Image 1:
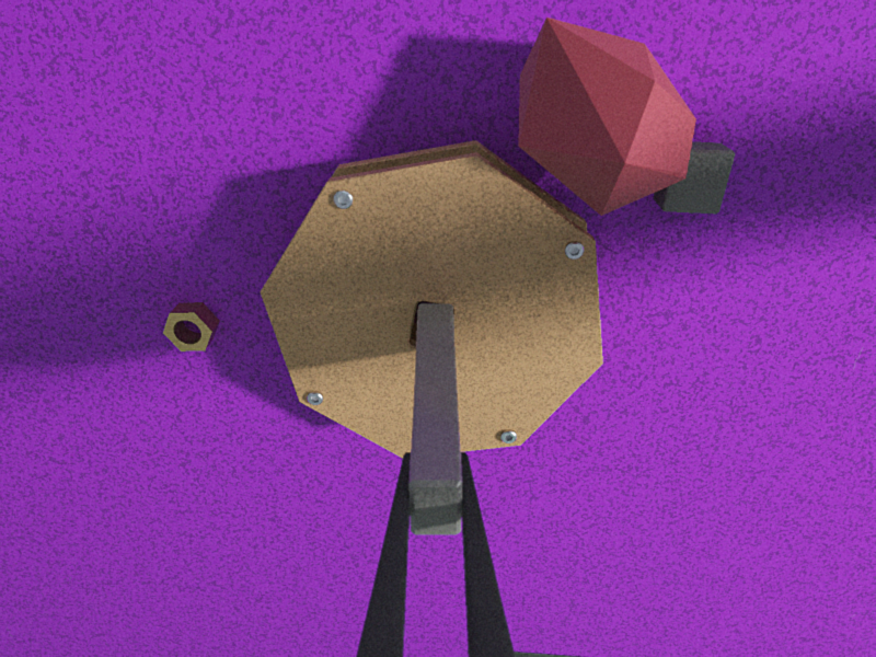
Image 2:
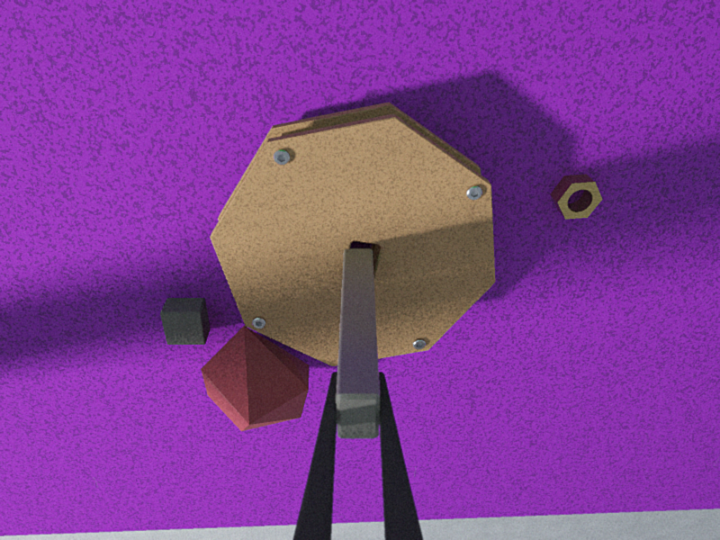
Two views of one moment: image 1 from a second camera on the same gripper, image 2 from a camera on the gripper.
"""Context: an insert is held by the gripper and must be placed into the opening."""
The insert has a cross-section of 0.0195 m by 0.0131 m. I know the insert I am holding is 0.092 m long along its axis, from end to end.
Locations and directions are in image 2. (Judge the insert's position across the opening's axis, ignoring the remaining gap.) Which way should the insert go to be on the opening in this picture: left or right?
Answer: right

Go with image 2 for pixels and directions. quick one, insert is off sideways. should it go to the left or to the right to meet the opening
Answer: to the right

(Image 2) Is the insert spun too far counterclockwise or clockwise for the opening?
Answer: Counterclockwise

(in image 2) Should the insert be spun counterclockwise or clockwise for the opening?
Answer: Clockwise

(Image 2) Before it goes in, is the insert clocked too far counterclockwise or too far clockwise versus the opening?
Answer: counterclockwise

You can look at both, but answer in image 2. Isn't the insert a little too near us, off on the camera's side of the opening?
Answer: No

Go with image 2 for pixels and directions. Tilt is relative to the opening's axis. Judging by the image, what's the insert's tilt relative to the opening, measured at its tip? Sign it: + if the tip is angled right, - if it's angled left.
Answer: 2.5°

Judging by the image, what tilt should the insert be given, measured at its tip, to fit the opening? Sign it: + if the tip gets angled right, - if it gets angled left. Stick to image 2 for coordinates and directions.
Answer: -2.5°

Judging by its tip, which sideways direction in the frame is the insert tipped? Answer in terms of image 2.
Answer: Right

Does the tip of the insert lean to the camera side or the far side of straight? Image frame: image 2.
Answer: It leans to the far side, by 1.8°.
